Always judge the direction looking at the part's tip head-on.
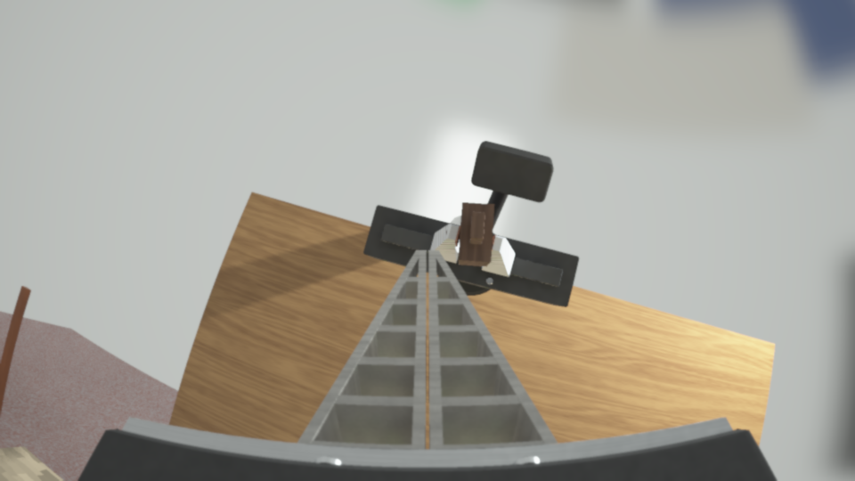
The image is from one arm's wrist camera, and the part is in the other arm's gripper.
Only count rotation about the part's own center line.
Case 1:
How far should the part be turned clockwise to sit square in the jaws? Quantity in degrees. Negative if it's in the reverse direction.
11
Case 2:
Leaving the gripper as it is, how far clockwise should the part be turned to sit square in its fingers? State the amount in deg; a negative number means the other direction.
11
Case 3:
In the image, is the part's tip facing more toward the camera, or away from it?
toward
